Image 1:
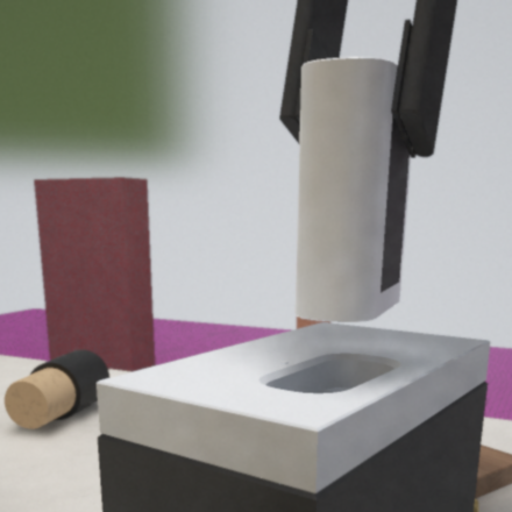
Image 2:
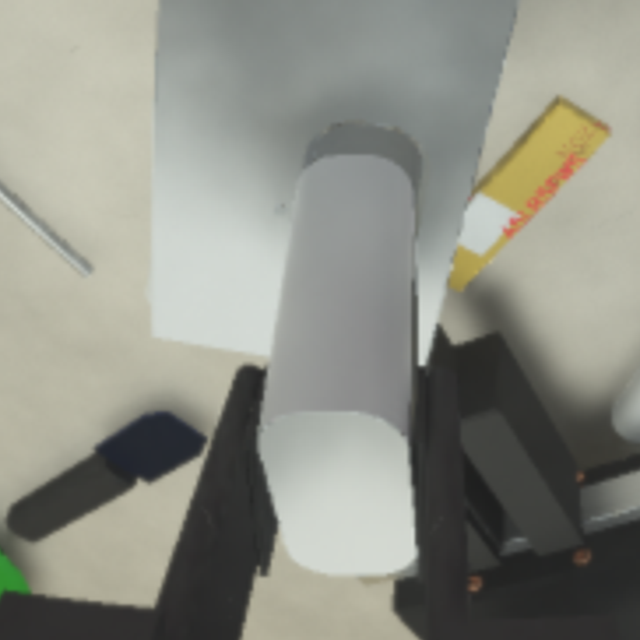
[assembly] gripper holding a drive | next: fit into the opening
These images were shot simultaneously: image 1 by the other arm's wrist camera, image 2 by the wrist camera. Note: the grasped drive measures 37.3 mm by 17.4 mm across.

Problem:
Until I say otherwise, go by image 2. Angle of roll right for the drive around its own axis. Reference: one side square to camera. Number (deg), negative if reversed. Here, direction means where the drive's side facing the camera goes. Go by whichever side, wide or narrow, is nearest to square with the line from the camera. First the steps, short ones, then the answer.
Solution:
Across its leading end, its midline runs from (305, 250) to (416, 248)
Square to the camera, that would run from (305, 244) to (416, 253)
So it's rolled about 8° left
So: -8

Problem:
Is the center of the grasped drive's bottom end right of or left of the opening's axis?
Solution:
Right

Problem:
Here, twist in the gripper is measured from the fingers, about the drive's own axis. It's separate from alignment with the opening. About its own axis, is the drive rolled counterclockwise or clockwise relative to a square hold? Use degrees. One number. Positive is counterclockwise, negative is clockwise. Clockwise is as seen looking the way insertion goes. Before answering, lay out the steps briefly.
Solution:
Across its leading end, its midline runs from (305, 250) to (416, 248)
Square in the fingers, that would run from (305, 248) to (416, 249)
So it's rolled about 2° counterclockwise
So: 2

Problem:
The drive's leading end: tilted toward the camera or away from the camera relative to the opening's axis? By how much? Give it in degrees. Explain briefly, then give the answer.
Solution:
If it were straight, the drive would be seen about 41° from end-on
It's seen about 42° from end-on
Its rear end leans 42 - 41 = 1° away from the camera, so its leading end points toward the camera
So: 1° toward

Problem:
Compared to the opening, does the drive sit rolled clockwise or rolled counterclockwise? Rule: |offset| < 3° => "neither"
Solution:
Counterclockwise

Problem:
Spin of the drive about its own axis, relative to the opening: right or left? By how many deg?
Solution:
12° left

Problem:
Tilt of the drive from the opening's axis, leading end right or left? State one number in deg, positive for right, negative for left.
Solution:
-1

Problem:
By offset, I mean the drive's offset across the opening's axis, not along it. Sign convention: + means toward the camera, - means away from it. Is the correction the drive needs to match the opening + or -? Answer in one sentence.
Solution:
The correction is -.
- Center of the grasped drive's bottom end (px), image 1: (350, 307)
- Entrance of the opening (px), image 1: (333, 370)
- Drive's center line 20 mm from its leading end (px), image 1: (355, 215)
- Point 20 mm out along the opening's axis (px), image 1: (337, 281)
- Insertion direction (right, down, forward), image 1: [0.00, 0.96, 0.29]
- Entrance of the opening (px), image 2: (357, 221)
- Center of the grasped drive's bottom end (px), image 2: (360, 249)
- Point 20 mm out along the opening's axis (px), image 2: (349, 302)
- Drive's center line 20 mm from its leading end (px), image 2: (353, 343)
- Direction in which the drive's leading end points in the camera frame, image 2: [0.00, -0.54, 0.84]
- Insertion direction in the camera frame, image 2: [0.01, -0.52, 0.85]
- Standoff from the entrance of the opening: 13.7 mm
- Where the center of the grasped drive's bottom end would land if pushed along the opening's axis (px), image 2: (366, 195)
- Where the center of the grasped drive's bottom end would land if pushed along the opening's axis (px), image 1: (347, 366)

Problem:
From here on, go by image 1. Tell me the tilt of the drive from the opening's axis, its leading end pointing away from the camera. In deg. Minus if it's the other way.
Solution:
1

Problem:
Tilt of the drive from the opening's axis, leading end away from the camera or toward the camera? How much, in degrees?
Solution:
1° away
